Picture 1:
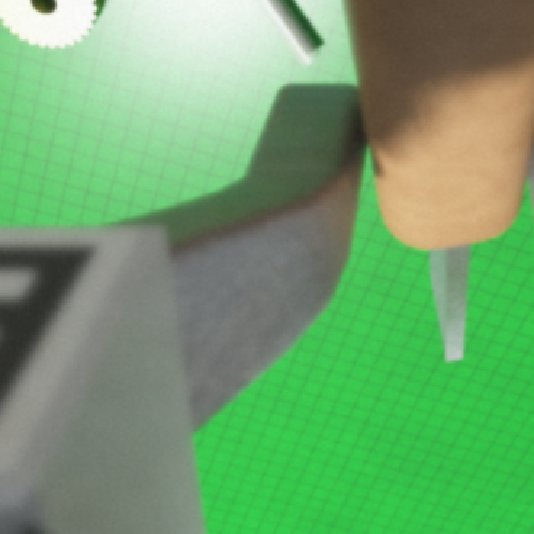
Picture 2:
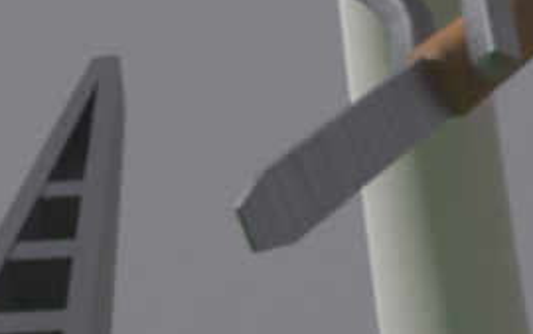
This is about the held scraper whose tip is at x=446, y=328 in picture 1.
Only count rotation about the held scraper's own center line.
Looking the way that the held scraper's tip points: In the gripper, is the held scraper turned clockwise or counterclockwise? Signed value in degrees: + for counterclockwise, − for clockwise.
+10.7
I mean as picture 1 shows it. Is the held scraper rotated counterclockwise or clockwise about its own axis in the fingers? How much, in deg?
Counterclockwise, 10.7°
